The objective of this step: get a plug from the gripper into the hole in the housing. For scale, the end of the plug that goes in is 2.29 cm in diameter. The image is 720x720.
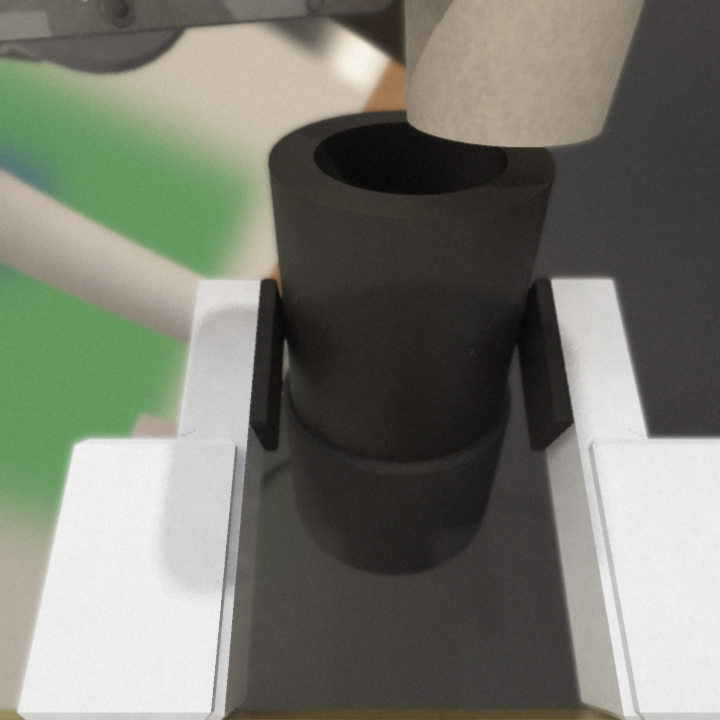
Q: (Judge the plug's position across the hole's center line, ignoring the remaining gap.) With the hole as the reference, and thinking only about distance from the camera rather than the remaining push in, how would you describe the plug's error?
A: Closer to the camera than the target

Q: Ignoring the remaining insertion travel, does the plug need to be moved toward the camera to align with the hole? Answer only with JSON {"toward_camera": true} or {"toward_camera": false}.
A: {"toward_camera": false}

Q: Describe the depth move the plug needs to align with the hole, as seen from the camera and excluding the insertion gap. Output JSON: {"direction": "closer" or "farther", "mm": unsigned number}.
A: {"direction": "farther", "mm": 5}

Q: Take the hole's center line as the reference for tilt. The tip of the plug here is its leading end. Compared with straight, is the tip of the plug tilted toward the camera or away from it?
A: The tip is tilted 4° toward the camera.

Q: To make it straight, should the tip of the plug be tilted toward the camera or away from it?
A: The tip should be tilted 4° away from the camera.

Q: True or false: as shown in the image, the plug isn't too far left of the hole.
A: True

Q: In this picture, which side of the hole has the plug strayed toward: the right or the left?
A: It has strayed toward the right.
